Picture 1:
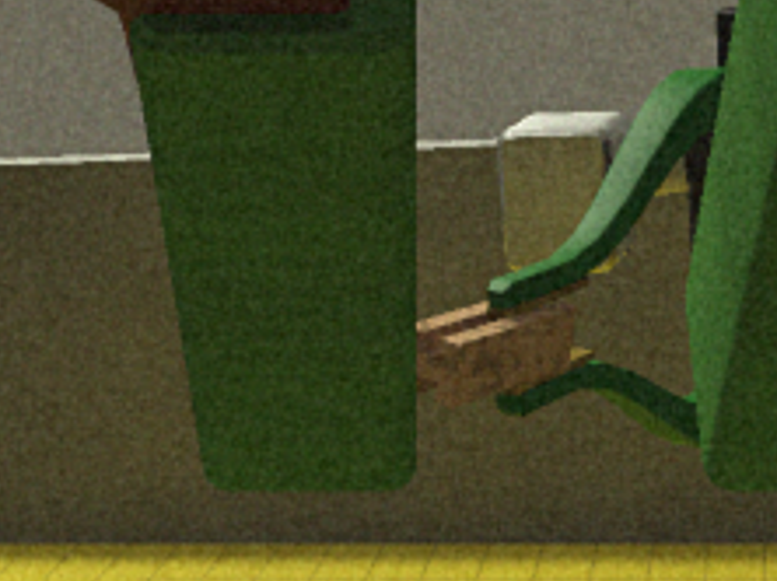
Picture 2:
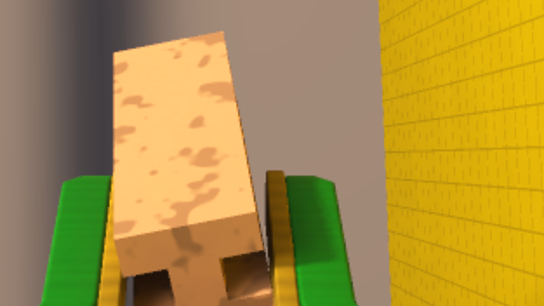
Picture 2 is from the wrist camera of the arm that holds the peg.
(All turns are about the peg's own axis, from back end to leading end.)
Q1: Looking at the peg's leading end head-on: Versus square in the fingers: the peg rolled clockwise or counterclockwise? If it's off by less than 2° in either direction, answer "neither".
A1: clockwise
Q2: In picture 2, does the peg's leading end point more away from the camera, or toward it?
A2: away
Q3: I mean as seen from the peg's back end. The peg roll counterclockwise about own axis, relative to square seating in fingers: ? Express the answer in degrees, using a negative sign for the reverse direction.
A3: 11
